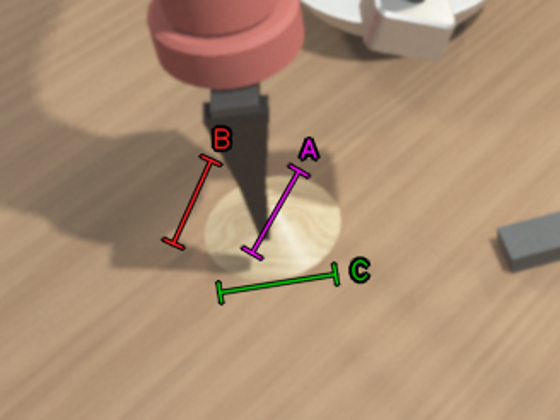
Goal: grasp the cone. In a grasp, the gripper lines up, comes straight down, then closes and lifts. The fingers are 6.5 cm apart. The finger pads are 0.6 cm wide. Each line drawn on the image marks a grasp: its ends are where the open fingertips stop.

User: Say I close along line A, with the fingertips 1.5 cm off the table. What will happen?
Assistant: It slips out of the fingers as they lift.
